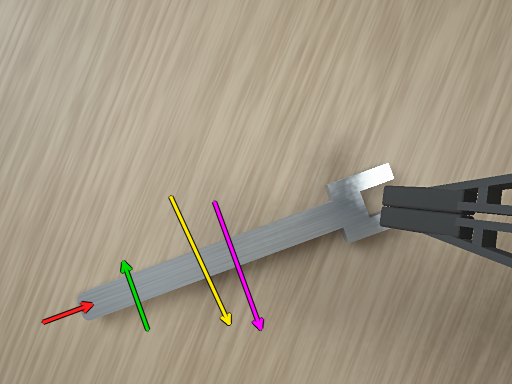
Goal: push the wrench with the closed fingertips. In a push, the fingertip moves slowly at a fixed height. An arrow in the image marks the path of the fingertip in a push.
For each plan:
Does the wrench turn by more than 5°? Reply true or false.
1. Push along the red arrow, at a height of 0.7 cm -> false
